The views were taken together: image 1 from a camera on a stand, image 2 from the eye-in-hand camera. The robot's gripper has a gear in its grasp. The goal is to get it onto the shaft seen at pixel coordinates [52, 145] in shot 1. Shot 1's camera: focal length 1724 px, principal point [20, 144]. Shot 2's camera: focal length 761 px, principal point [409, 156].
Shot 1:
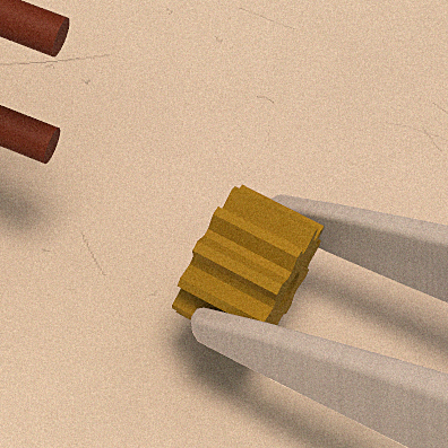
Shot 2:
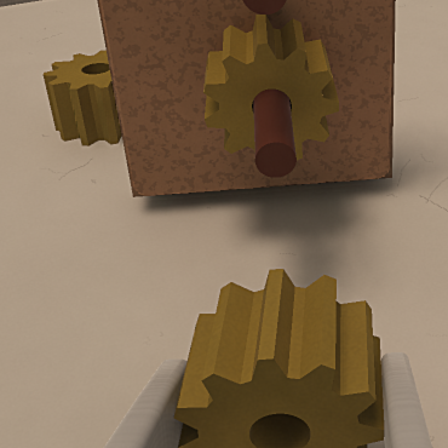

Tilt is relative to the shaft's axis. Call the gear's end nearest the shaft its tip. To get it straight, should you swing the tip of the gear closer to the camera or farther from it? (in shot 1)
closer
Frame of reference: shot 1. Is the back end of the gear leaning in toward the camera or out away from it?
toward
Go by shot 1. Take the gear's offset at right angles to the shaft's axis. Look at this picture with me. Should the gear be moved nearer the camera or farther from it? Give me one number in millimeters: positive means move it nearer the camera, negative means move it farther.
+13.1 mm
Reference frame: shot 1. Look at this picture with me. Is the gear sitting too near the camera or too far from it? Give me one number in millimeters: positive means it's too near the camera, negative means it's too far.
-13.1 mm
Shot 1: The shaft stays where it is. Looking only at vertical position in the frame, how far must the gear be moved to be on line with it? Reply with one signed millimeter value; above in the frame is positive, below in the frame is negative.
+9.4 mm
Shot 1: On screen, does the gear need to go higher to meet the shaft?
Yes
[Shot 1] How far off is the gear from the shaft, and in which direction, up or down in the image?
9.4 mm down
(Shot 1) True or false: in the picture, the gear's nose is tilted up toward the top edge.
True
